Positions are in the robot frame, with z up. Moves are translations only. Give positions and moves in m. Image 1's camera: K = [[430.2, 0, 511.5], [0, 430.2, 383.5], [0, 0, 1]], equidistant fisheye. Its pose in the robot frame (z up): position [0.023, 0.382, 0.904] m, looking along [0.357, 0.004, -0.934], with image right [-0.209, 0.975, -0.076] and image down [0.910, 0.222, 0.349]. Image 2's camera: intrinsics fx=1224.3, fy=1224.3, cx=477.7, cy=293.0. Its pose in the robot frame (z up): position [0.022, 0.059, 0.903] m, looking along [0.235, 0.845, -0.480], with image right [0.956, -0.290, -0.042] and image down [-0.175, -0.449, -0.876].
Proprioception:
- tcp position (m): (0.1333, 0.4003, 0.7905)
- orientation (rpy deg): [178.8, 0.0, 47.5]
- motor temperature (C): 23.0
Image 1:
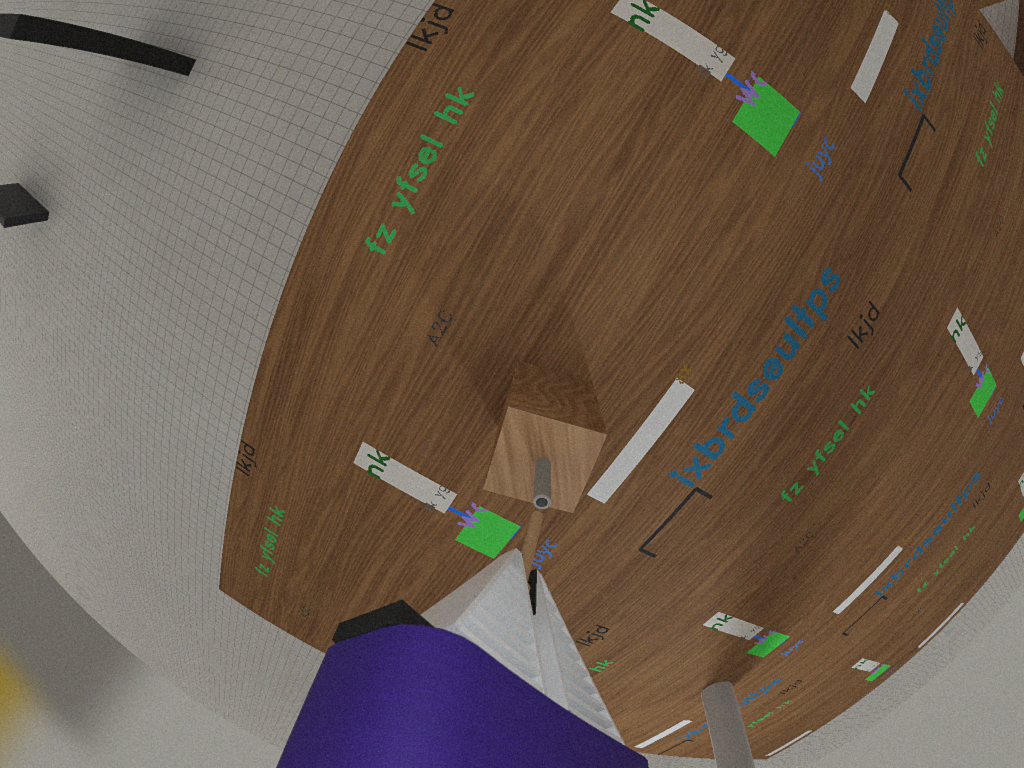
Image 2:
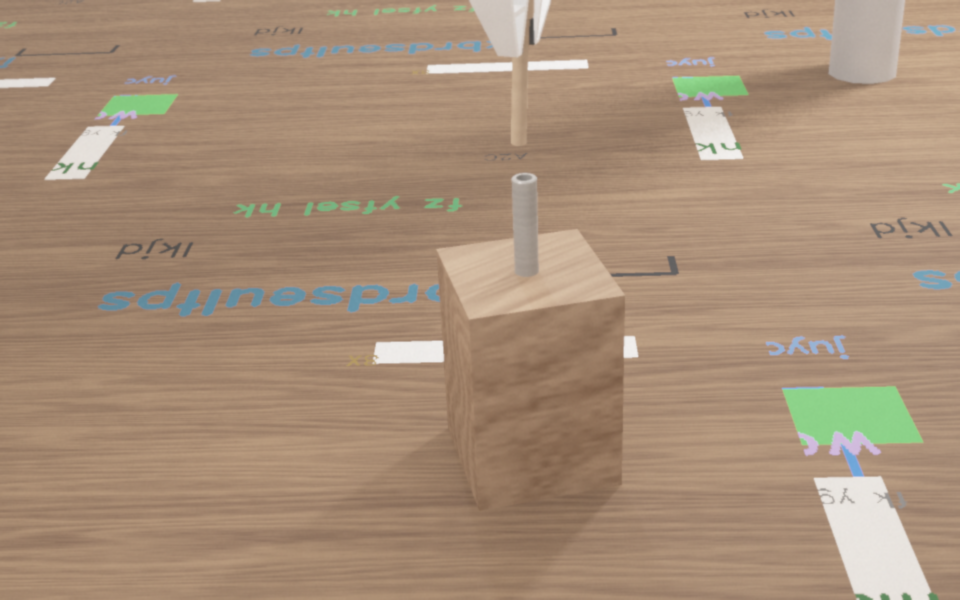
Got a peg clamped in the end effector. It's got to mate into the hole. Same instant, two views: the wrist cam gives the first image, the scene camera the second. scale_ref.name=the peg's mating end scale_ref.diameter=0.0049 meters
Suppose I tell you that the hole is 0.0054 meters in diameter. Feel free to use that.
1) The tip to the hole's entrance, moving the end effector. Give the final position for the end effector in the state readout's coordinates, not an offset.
(0.1357, 0.4027, 0.7770)
